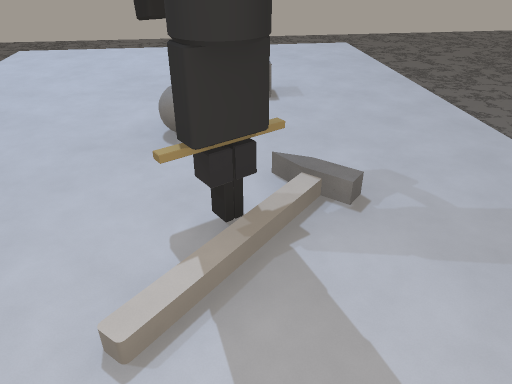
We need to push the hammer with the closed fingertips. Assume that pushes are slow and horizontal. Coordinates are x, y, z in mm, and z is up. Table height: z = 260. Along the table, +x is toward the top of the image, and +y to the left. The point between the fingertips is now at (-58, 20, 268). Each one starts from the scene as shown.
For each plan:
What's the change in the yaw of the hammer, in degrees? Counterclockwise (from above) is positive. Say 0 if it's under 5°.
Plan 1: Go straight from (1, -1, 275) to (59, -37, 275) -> -30
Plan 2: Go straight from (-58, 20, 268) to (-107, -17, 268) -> 28
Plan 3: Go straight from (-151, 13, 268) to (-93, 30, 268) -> -16
